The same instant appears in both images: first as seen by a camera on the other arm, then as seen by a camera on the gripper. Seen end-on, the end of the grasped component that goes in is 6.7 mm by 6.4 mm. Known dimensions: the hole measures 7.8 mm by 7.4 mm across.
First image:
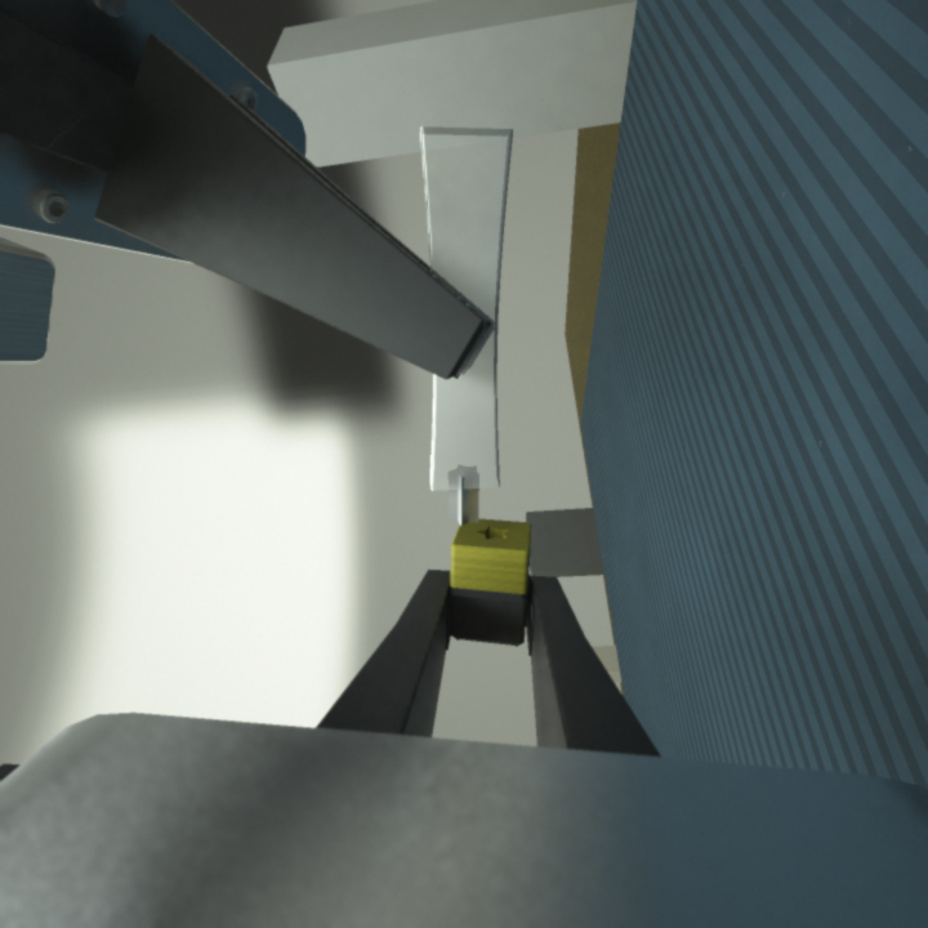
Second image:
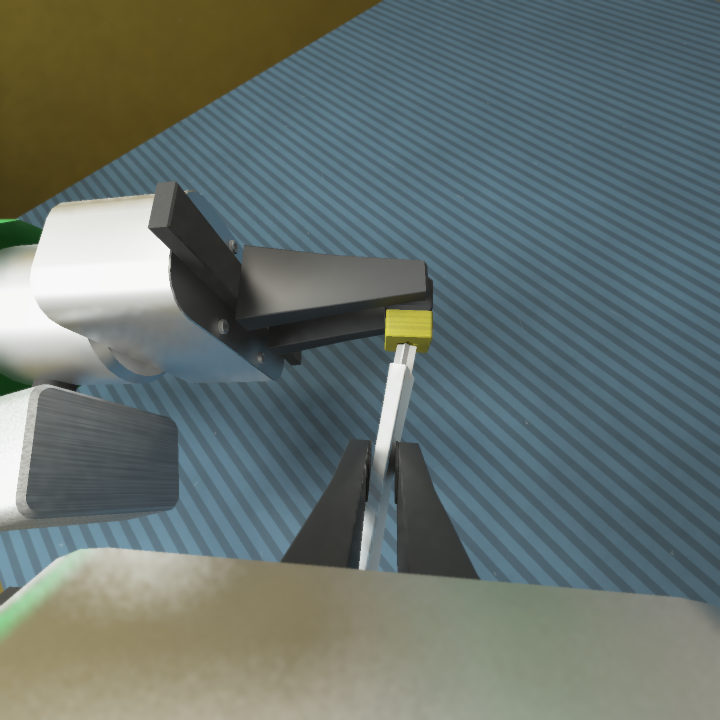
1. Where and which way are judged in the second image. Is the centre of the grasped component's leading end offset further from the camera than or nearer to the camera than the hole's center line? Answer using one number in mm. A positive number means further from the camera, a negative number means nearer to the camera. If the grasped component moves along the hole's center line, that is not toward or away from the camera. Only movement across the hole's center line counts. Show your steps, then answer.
The second image: tip at (407, 346), hole at (407, 344)
The first image: tip at (464, 518), hole at (493, 532)
Let g be the gap along the axis, d the offset away from the second image's camera, and s the offset to the right in the second image
s ≈ 0.1 mm
In the second image it looks 0.6 mm out along the axis: 0.94 g + 0.34 d = 0.6
In the first image it looks -6.5 mm across the axis (right is positive): 1.0 d + 0.02 s = -6.5
Solving: g = 3.0 mm, d = -6.5 mm
Answer: -6.5

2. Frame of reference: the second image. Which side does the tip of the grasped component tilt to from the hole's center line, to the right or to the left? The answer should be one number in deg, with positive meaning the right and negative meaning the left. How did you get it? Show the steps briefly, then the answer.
Tip at (407, 346)
50 mm back along its center line: (377, 498)
If it were straight, that would be at (403, 502)
The difference has a component of 25.7 px to the left
At about 3.32 px/mm, that's 25.7 / 3.32 = 7.7 mm
Its rear end leans asin(7.7 / 50) = 9° that way, so its tip points to the right
Answer: 9

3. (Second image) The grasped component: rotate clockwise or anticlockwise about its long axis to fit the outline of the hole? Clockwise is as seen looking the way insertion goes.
clockwise
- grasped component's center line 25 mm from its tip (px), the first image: (464, 411)
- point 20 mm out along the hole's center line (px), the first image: (496, 445)
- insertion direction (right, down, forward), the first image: [-0.02, 0.96, 0.27]
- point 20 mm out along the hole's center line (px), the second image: (405, 399)
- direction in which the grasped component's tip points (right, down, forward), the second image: [0.22, -0.93, 0.28]
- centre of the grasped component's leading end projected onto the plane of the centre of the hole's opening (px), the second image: (407, 338)
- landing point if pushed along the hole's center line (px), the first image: (464, 531)

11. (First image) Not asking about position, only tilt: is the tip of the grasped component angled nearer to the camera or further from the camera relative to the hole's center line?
further
